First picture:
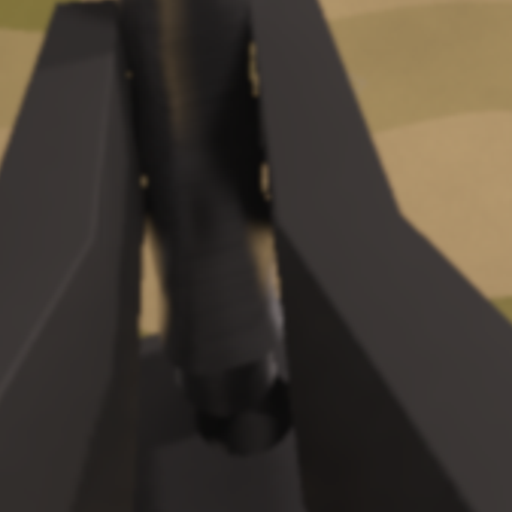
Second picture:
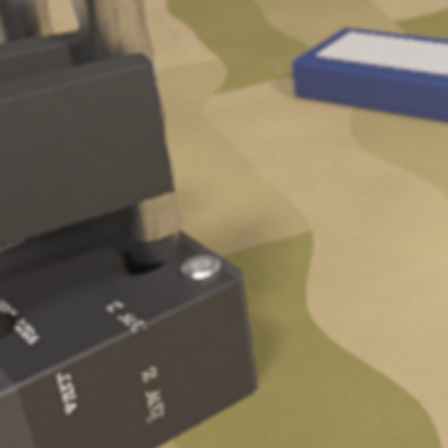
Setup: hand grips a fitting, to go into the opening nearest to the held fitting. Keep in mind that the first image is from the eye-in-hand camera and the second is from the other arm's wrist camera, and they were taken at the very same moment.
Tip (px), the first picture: [225, 374]
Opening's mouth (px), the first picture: [244, 408]
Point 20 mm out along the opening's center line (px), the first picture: [222, 201]
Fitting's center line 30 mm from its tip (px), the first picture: [189, 67]
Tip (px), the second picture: [156, 250]
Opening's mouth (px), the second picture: [139, 261]
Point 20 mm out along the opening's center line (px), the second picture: [116, 151]
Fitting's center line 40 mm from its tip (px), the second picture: [110, 16]
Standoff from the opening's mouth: 0.2 mm
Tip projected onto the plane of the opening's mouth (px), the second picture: [156, 251]
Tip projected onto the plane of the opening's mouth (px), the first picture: [226, 376]
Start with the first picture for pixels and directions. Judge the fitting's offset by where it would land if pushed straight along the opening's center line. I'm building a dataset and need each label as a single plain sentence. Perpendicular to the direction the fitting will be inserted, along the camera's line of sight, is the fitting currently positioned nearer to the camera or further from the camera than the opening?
It is positioned further from the camera.
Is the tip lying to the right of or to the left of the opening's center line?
Left
